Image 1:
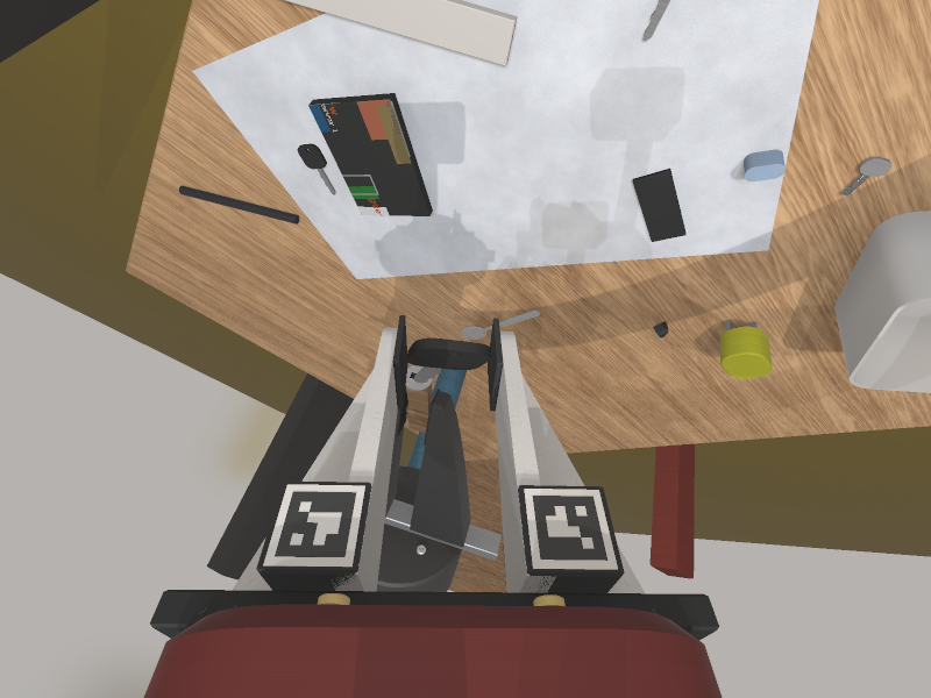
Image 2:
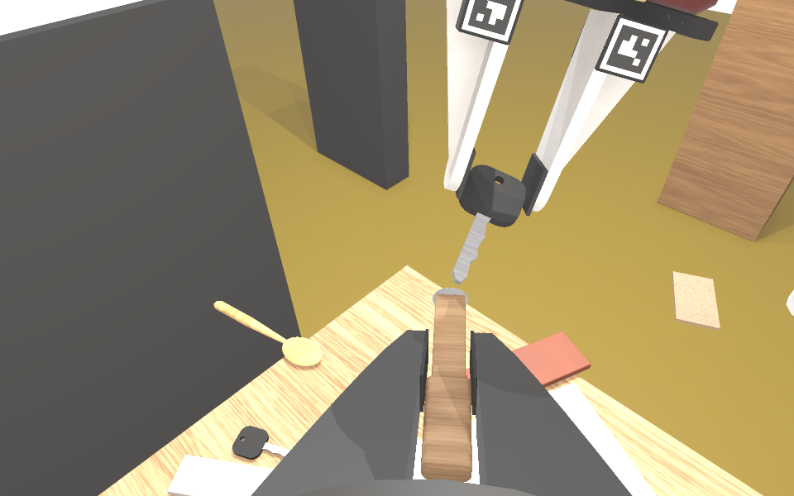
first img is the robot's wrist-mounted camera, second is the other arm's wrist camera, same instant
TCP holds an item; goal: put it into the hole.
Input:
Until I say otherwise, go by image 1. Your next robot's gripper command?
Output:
Swing the item's tail end 12 deg to the left and 16 deg away from the viewer, pivoting on its leading end. Turn it 17 deg clockwise, as seen from its tail end. Shift the item 0.8 mm to the left and 3.9 mm away from the viewer. Then push it straight in.
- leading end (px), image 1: (420,380)
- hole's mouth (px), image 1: (418,377)
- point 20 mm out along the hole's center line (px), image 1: (415,354)
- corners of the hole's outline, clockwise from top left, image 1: (411,372), (426,376), (424,382), (409,377)
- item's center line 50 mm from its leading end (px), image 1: (454,349)
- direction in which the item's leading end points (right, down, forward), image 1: [-0.29, 0.25, 0.92]
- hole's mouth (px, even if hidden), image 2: (450,299)
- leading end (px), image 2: (457,282)
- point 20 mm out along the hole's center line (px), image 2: (451,258)
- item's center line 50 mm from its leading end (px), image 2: (498,182)
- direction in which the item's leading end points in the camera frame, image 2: [-0.38, 0.75, -0.54]
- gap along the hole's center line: 5.0 mm
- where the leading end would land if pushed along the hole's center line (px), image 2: (457,293)
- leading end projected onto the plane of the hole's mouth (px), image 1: (420,385)
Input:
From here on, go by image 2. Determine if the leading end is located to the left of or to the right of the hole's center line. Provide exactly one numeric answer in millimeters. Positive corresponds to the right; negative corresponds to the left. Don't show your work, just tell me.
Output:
2.4
